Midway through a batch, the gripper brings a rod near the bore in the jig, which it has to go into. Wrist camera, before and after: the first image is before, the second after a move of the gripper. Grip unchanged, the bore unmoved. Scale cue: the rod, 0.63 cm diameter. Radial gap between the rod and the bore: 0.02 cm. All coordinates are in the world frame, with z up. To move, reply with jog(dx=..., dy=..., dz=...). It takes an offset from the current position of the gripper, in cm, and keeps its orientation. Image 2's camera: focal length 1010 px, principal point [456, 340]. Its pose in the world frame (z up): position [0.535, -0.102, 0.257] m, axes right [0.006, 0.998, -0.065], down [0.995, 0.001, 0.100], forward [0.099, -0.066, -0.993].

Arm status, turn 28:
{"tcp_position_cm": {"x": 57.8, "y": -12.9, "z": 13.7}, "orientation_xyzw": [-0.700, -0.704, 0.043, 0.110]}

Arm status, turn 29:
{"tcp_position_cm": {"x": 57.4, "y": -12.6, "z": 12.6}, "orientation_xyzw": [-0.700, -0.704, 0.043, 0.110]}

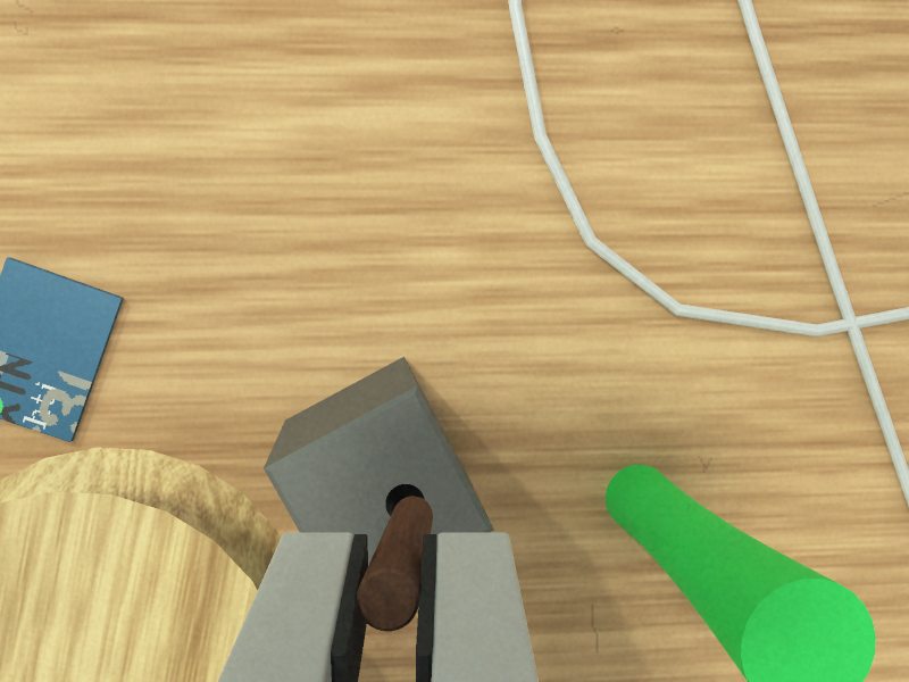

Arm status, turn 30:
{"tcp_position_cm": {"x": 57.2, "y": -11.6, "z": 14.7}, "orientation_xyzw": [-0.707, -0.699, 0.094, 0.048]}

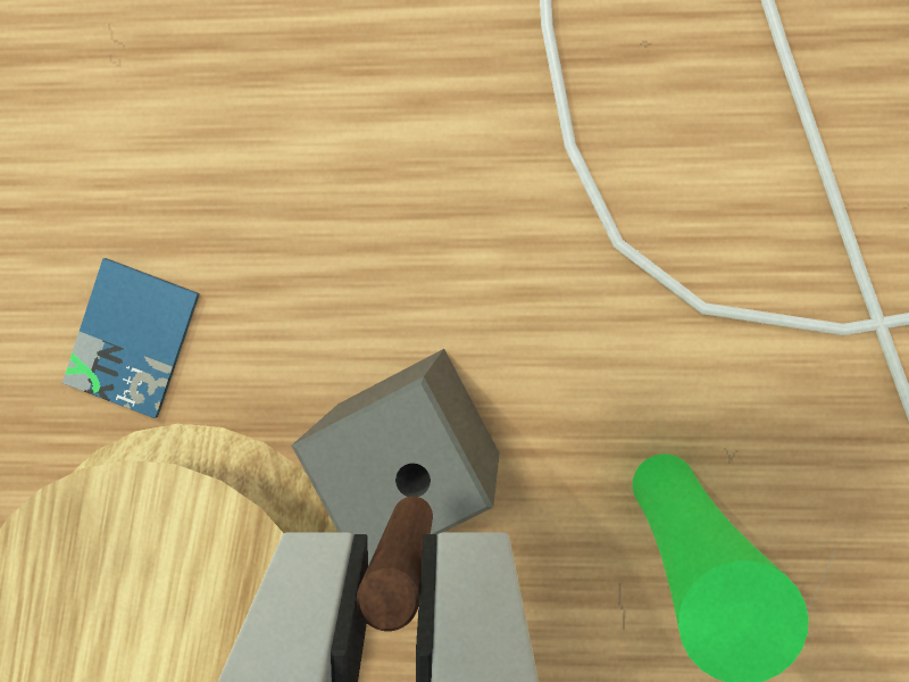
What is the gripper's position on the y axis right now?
-11.6
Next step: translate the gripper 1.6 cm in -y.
jog(dx=0.0, dy=-1.6, dz=0.0)
